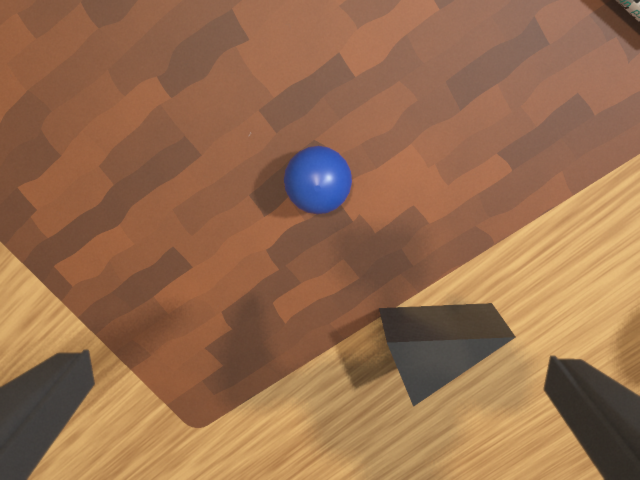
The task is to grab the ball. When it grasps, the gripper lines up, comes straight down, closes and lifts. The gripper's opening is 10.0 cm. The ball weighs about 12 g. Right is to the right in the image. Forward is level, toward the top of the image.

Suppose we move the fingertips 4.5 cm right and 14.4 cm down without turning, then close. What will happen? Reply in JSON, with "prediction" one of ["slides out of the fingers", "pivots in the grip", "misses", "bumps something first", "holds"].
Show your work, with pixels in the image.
Open fingertips: (311, 197) and (512, 200)
Their height above the table: 2.1 cm
Way in: a finger hits the ball at (310, 195).
Answer: {"prediction": "bumps something first"}
